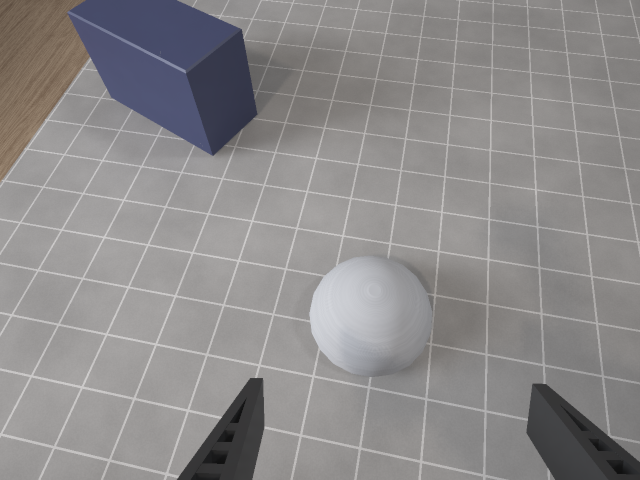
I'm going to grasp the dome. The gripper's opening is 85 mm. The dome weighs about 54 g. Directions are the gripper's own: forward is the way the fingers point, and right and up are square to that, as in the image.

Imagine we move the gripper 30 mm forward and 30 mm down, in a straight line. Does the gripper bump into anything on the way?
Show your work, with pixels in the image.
Path of the gripper's tip: (395, 405) to (382, 427)
Height above the table: 97 mm to 55 mm
Nothing is in the way.
Answer: No.

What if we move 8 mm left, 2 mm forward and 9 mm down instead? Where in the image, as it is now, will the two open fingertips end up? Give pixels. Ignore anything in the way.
(241, 422) and (498, 428)

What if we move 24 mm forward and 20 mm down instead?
(274, 413) and (497, 418)

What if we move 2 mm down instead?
(264, 407) and (528, 412)
